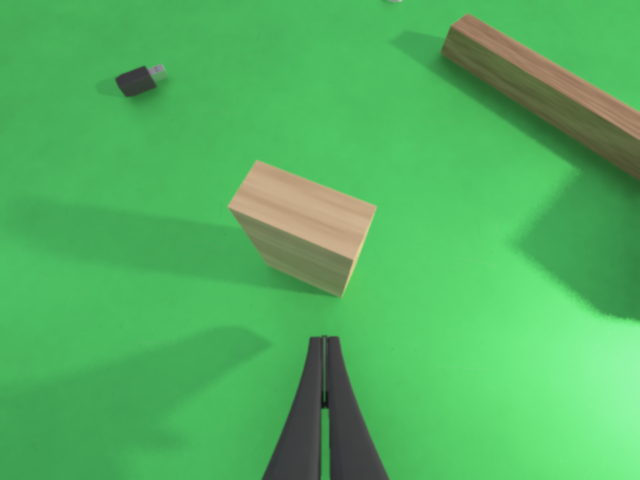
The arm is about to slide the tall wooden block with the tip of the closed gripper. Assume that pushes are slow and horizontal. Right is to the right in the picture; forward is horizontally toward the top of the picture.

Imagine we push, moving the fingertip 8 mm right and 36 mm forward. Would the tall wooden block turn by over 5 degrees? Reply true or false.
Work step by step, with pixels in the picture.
The push goes from (324, 343) to (338, 274).
In the picture, it goes mostly up.
The center of mass is at (307, 243). Projected to the push's height, it's at (309, 254).
The push's line passes right of the center of mass.
Pushing up, right of the center of mass, turns it counterclockwise.
Answer: true
